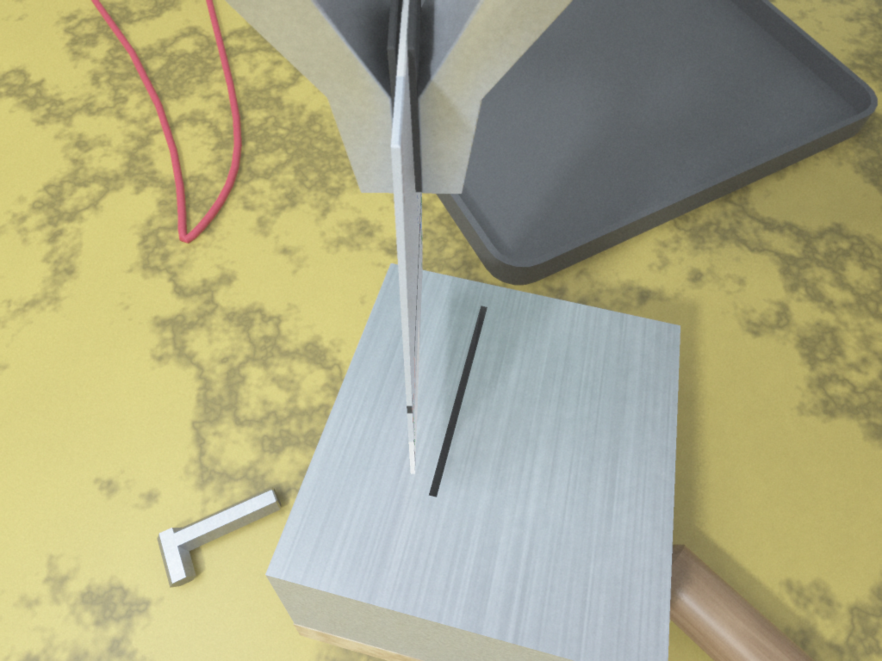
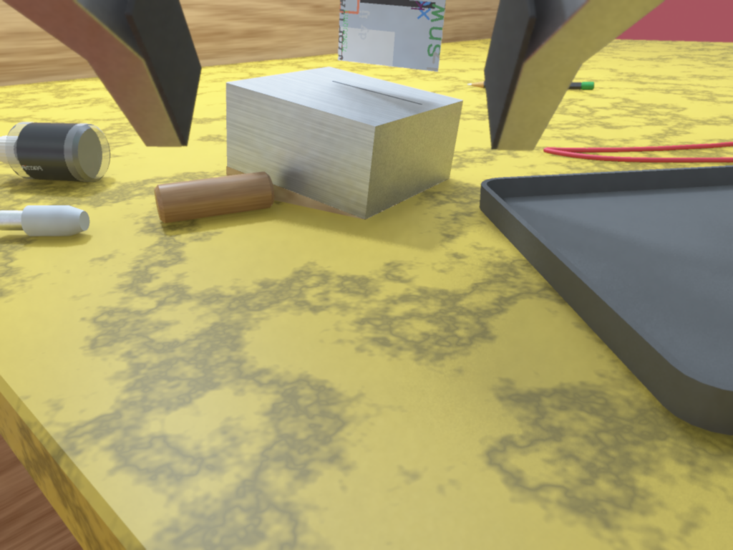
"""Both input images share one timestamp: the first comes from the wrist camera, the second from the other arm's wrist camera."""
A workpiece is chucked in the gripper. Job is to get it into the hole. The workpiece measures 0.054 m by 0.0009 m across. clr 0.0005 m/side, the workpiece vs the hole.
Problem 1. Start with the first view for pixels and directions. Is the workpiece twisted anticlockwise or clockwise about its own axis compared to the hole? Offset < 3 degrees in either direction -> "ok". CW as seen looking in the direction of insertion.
anticlockwise

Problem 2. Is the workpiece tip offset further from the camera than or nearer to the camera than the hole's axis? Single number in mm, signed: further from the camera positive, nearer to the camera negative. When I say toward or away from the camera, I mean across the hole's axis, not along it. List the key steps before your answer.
The first view: tip at (417, 361), hole at (461, 391)
The second view: tip at (386, 65), hole at (375, 92)
Let g be the gap along the axis, d the offset away from the first view's camera, and s the offset to the right in the first view
s ≈ -10.8 mm
In the first view it looks 5.6 mm out along the axis: 0.52 g + 0.85 d + 0.06 s = 5.6
In the second view it looks 13.4 mm out along the axis: 0.98 g - 0.08 d - 0.2 s = 13.4
Solving: g = 11.5 mm, d = 0.3 mm
Answer: 0.3

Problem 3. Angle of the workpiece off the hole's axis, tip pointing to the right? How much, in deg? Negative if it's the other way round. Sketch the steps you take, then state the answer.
Tip at (417, 361)
50 mm back along its center line: (413, 206)
If it were straight, that would be at (420, 194)
The difference has a component of 6.4 px to the left
At about 6.04 px/mm, that's 6.4 / 6.04 = 1.1 mm
Its rear end leans asin(1.1 / 50) = 1° that way, so its tip points to the right
Answer: 1

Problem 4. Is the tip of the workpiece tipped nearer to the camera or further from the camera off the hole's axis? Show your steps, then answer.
Tip at (417, 361)
50 mm back along its center line: (413, 206)
If it were straight, that would be at (420, 194)
The difference has a component of 11.7 px nearer to the camera
At about 4.15 px/mm, that's 11.7 / 4.15 = 2.8 mm
Its rear end leans asin(2.8 / 50) = 3° that way, so its tip points further from the camera
Answer: further
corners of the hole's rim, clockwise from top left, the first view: (480, 307), (487, 308), (437, 495), (429, 493)
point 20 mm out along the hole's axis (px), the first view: (467, 344)
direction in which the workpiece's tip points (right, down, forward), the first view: [-0.02, 0.55, 0.84]
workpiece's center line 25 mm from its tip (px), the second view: (390, 12)
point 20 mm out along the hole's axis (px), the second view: (379, 50)
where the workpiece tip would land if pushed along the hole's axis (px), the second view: (384, 88)
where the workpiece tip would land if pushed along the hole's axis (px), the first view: (416, 387)

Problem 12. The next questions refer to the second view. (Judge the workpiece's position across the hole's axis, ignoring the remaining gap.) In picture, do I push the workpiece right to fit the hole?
No

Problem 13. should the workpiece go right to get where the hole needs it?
no
